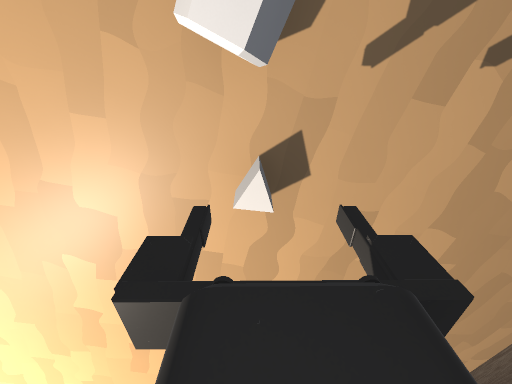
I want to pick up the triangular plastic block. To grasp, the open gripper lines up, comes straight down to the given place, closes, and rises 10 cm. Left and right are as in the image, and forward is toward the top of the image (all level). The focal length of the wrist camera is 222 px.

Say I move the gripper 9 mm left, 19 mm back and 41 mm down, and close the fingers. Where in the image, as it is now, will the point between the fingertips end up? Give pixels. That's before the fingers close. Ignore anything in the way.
(254, 202)

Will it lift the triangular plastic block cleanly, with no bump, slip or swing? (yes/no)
no

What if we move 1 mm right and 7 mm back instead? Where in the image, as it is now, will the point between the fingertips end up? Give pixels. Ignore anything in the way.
(275, 224)

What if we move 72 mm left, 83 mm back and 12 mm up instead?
(151, 338)

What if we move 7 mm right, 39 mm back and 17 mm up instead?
(289, 297)
